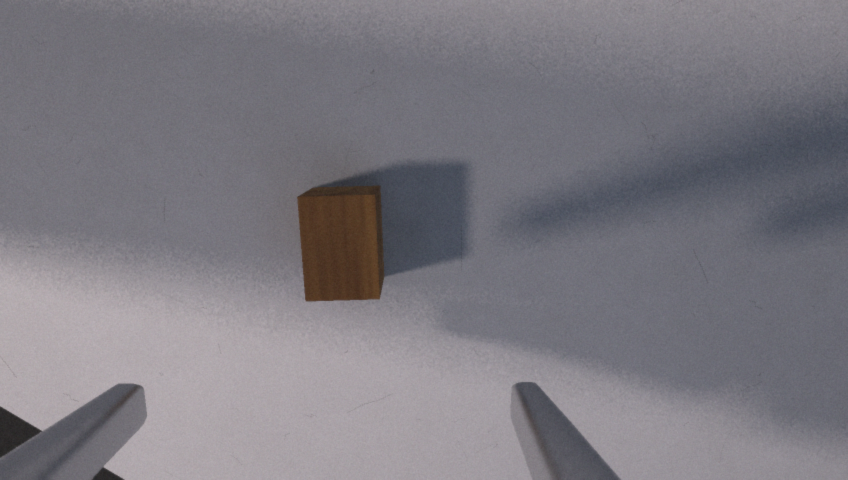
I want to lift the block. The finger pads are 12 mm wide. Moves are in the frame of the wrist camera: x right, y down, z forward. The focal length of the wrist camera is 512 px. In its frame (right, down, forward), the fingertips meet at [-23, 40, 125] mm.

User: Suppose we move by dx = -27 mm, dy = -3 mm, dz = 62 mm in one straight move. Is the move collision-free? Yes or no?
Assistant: Yes

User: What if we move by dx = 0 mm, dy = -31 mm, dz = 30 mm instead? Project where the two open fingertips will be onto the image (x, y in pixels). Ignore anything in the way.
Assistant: [200, 266] and [494, 267]

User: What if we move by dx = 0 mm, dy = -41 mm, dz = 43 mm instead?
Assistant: [216, 236] and [488, 236]

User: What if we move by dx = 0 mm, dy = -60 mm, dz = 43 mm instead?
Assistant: [217, 176] and [488, 177]

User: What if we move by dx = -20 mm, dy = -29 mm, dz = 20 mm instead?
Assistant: [112, 278] and [427, 278]

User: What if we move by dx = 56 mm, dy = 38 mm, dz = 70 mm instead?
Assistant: [393, 443] and [626, 442]

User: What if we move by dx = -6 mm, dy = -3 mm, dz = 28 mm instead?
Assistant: [176, 361] and [474, 360]

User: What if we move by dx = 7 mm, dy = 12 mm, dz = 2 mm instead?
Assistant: [178, 450] and [538, 448]
